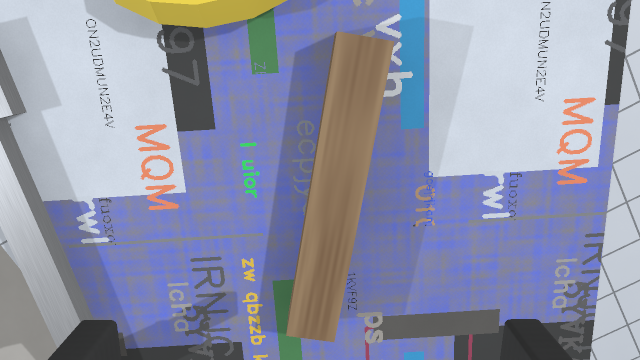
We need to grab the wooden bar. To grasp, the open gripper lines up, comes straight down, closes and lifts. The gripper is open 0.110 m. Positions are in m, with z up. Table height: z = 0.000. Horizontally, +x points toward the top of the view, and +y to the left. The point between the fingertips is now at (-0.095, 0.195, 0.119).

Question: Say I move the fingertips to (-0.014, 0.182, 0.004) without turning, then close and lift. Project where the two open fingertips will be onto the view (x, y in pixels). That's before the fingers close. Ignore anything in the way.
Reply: (225, 52) and (450, 54)

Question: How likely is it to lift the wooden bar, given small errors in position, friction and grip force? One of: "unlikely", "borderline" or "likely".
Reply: likely
